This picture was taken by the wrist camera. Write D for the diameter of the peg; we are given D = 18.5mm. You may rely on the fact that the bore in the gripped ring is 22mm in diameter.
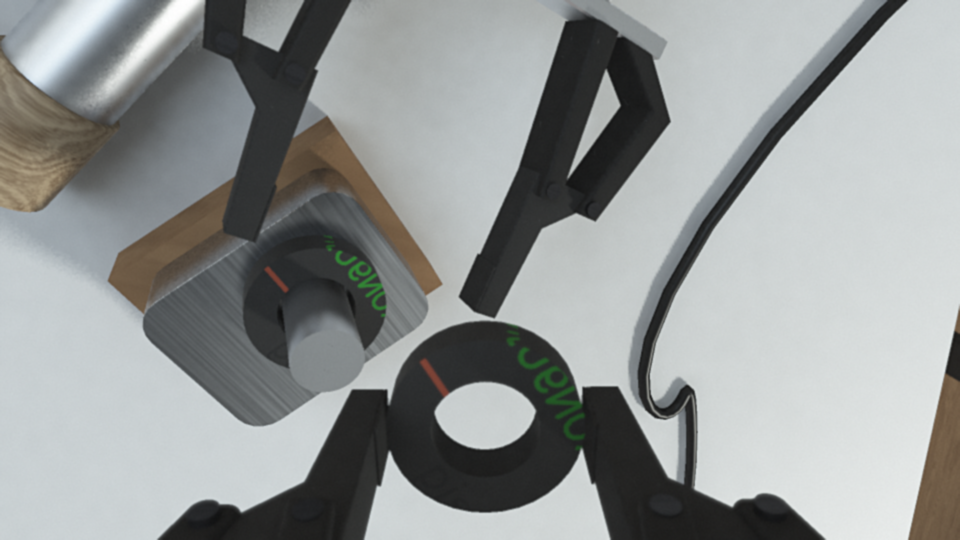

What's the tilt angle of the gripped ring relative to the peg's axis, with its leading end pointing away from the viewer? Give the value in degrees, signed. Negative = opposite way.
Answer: 13
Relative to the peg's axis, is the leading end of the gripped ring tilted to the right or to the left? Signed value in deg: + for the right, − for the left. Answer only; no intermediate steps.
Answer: 16
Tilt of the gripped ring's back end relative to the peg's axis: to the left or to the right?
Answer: Left
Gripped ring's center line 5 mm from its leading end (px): (485, 417)
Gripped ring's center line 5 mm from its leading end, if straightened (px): (492, 419)
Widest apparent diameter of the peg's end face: 76 px
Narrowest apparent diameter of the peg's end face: 61 px
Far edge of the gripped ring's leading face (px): (504, 481)
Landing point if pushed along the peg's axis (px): (441, 324)
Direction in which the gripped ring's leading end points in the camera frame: [0.00, -0.32, 0.95]
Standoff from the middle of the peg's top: 34.7 mm
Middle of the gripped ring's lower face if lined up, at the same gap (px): (348, 455)
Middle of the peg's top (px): (328, 361)
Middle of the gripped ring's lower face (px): (485, 405)
